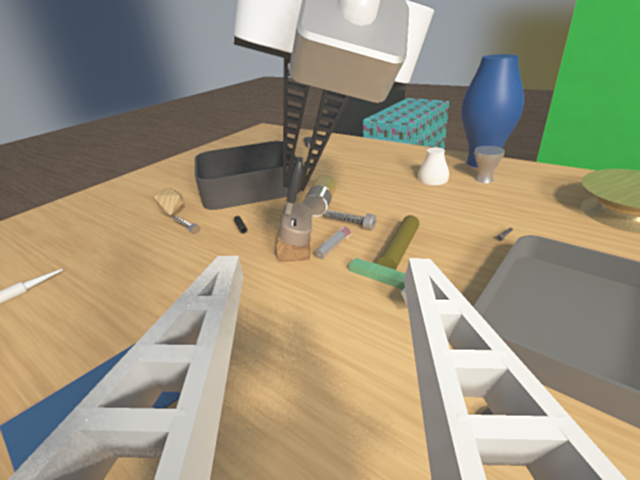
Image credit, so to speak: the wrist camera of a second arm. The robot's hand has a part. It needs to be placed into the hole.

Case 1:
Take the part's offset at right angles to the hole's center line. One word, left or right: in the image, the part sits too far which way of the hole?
left

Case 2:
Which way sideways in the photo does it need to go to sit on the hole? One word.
right

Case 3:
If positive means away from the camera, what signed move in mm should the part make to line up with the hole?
-5.5 mm
